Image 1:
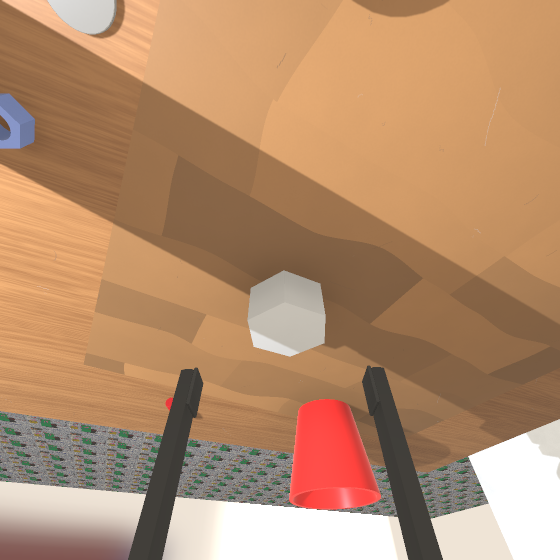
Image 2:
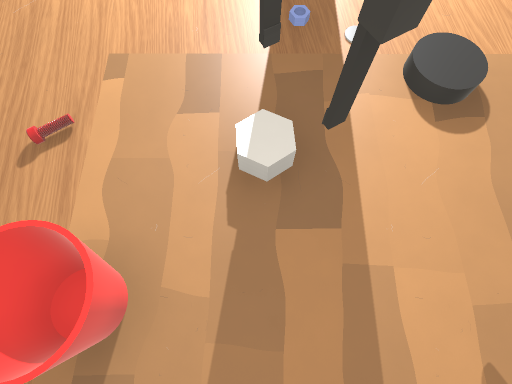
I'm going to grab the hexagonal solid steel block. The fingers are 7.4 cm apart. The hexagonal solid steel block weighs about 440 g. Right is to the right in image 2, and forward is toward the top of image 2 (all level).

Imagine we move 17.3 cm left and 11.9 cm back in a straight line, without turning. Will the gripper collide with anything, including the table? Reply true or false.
true
